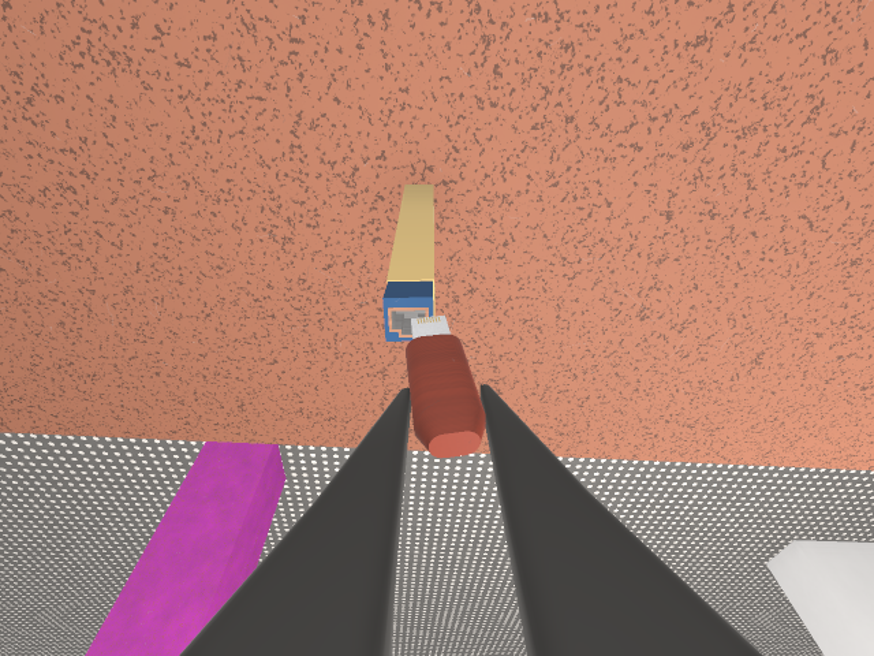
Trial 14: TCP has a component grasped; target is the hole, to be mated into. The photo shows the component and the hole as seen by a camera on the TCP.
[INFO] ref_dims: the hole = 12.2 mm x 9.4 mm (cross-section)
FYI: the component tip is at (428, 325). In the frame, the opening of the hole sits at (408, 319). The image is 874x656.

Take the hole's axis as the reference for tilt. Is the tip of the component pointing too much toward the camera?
Yes

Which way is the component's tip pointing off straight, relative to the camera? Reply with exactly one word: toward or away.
toward

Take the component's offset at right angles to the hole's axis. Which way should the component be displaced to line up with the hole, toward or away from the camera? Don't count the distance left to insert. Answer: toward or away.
away

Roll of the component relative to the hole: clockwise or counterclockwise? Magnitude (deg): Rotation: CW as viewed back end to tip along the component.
2 degrees counterclockwise

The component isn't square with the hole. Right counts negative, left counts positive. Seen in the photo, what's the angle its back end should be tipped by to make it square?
8°

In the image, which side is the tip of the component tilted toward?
Left

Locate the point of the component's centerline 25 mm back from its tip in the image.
(438, 369)

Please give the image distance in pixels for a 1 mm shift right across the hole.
2.8

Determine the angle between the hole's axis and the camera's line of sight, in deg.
23

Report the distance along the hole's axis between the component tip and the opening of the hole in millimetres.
7.0 mm

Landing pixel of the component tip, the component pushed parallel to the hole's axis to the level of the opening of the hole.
(428, 317)
